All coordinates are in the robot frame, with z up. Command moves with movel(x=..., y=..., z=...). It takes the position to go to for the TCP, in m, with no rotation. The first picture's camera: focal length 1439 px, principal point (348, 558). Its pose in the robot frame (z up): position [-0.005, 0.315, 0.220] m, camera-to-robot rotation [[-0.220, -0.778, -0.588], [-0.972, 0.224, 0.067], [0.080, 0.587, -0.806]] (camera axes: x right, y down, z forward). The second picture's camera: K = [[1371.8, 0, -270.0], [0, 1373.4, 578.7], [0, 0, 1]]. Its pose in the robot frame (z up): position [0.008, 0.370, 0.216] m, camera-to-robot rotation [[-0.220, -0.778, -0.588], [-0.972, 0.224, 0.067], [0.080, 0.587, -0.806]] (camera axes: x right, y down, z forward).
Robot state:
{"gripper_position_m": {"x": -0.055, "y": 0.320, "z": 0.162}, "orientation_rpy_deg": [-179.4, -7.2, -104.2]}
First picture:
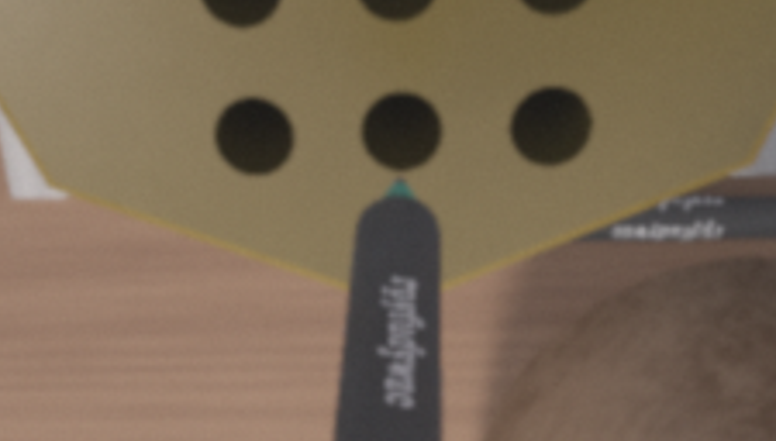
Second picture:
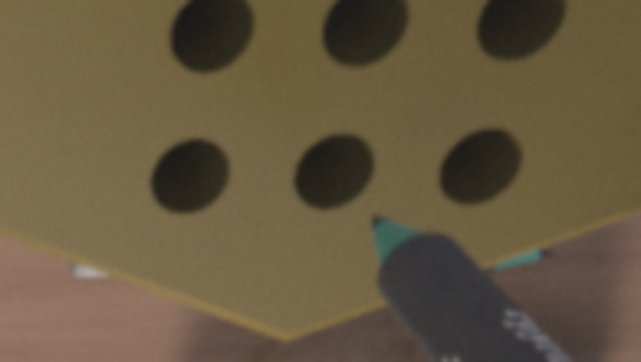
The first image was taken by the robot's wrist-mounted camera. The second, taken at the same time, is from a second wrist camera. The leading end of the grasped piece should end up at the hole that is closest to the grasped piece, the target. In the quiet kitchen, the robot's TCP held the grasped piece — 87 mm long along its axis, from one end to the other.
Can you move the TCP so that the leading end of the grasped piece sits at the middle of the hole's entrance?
movel(x=-0.055, y=0.319, z=0.150)
